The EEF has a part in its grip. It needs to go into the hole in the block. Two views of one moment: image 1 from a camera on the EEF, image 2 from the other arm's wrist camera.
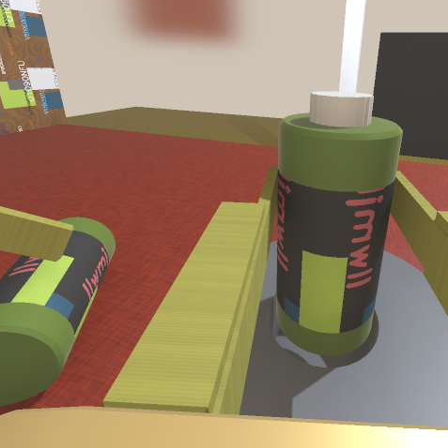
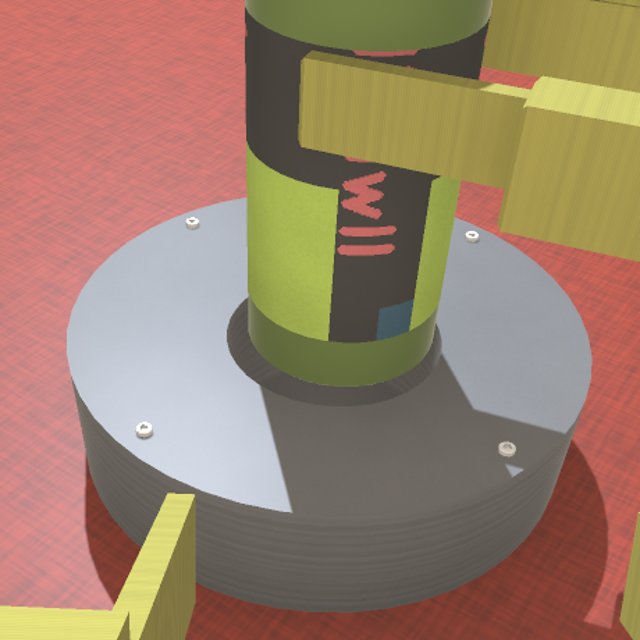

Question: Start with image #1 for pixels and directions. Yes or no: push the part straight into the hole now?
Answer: Yes. It's lined up and straight, so guide it straight in.
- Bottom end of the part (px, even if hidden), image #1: (322, 313)
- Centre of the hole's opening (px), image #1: (322, 313)
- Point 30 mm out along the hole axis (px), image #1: (326, 272)
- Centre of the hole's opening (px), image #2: (334, 334)
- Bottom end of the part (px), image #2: (340, 331)
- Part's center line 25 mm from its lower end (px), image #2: (346, 258)
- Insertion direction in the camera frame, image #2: [-0.02, 0.68, 0.74]
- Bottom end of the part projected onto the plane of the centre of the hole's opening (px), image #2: (339, 336)
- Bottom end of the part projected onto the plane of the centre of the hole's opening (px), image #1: (322, 315)
